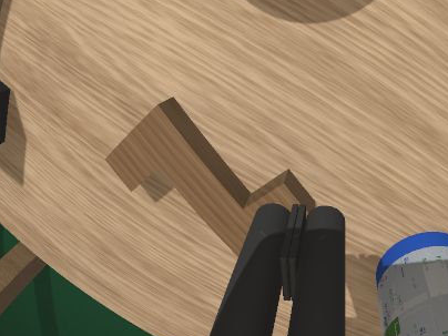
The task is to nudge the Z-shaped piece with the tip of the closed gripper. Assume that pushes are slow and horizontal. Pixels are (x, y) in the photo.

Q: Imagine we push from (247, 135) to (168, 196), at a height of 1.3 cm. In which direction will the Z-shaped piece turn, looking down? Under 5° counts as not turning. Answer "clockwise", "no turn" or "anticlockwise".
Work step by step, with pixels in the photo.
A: In the photo, it goes mostly left.
The center of mass is at (205, 181).
The push's line passes above the center of mass.
Pushing left, above the center of mass, turns it counterclockwise.
Answer: anticlockwise
